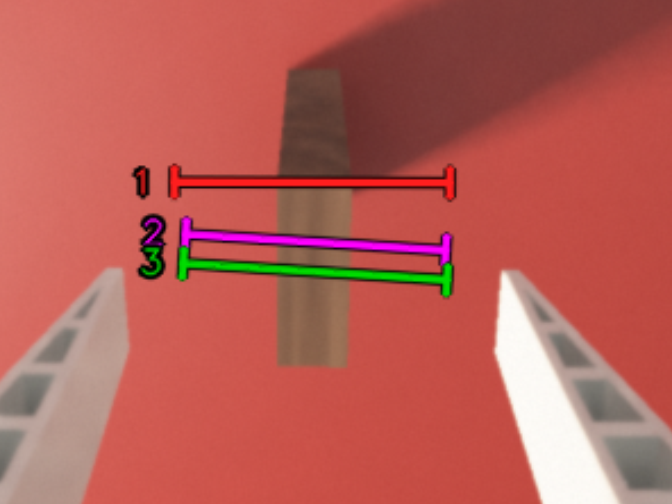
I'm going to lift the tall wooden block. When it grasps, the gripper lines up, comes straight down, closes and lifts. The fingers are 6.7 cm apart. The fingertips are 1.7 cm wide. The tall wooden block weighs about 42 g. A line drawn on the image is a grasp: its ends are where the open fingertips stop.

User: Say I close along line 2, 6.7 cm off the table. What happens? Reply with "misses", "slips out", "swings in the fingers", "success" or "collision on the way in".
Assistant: success
